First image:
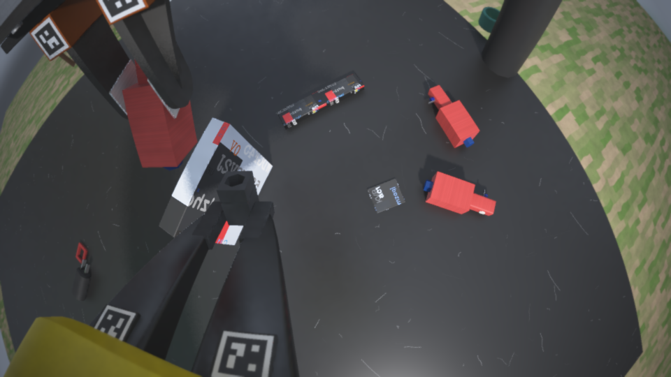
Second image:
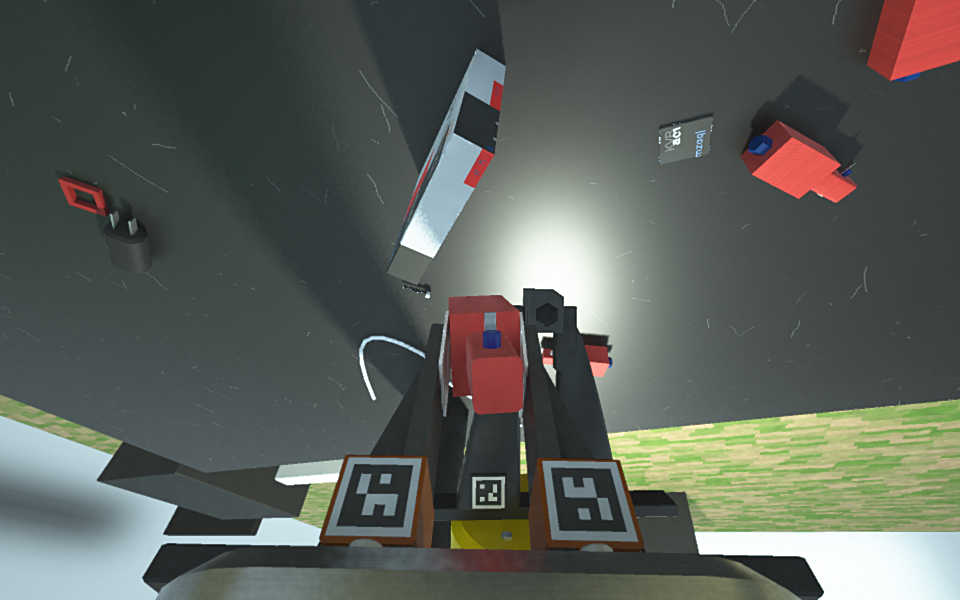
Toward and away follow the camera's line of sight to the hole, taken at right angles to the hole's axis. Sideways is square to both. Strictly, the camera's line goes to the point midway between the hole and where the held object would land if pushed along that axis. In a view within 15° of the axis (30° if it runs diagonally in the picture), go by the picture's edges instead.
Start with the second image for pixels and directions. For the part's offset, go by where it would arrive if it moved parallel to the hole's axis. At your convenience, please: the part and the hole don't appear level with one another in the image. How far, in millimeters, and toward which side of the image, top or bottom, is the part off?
Toward the bottom, 1.2 mm
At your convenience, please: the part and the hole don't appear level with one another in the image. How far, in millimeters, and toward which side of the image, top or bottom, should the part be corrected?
Toward the top, 1.2 mm
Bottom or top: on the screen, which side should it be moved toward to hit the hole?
top
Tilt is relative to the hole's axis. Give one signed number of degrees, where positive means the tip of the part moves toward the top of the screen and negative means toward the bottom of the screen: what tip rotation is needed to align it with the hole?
3
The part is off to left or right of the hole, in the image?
Left
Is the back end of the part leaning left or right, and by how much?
Right, 3°
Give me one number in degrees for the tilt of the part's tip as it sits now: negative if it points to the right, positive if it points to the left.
+3°
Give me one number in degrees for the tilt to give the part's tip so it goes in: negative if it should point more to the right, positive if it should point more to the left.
-3°
